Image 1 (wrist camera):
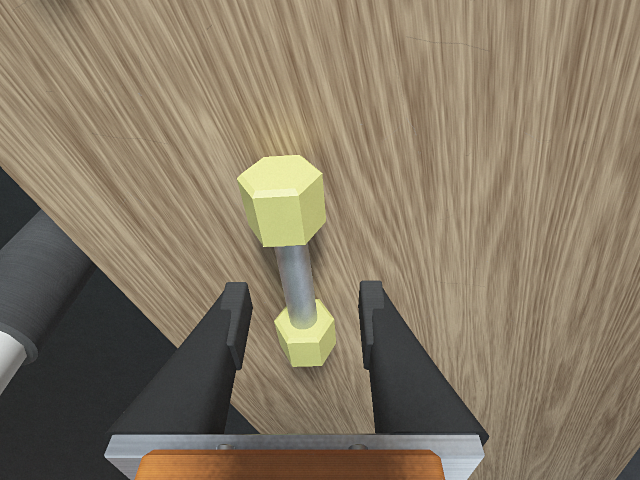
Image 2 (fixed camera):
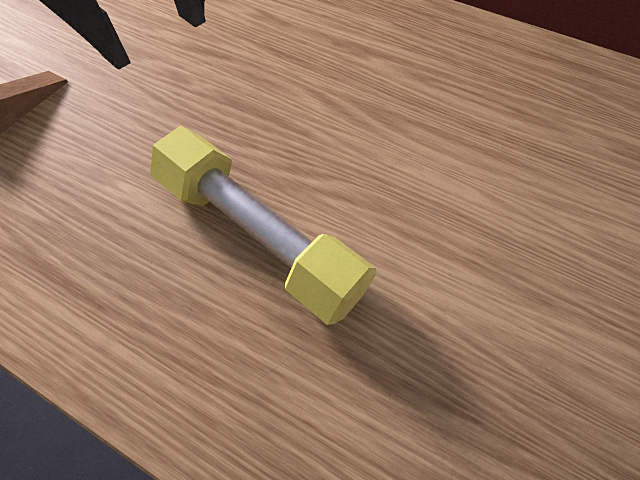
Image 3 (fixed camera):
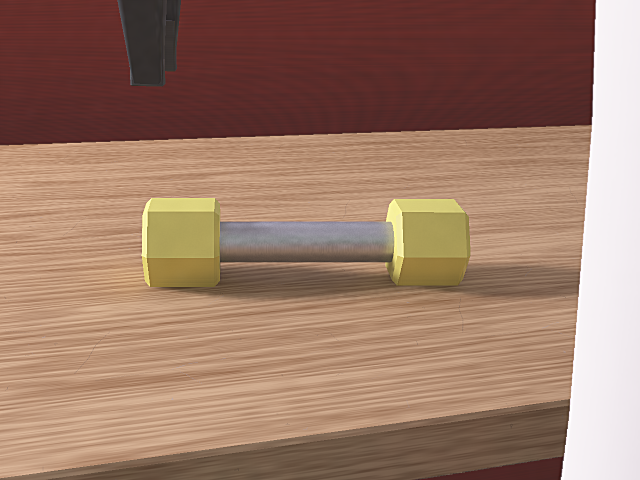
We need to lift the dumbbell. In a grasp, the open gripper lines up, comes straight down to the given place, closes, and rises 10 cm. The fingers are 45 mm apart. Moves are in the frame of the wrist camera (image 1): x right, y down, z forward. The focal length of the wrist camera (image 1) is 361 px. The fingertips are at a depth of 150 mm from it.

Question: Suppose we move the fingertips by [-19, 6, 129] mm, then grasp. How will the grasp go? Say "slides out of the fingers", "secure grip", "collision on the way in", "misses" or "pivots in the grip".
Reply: secure grip
